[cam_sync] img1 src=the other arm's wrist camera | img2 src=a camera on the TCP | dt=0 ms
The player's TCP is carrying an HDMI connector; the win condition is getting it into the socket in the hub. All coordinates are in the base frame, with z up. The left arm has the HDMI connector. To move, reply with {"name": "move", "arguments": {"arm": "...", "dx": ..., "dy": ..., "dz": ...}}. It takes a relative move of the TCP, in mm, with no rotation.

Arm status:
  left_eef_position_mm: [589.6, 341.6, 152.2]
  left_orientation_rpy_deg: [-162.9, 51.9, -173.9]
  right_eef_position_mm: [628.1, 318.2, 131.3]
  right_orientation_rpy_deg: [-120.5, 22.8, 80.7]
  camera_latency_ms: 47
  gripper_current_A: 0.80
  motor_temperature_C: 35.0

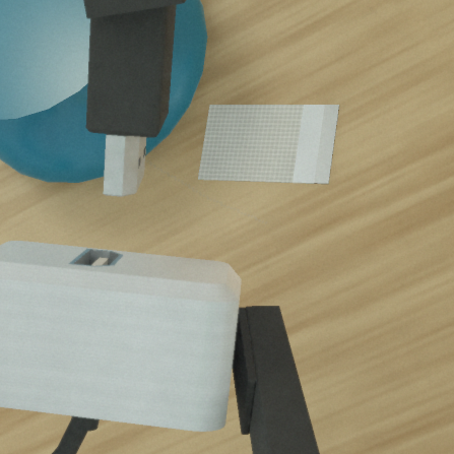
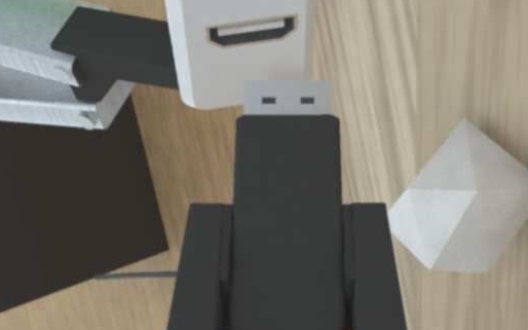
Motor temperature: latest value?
35.0 C

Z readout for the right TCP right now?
131.3 mm
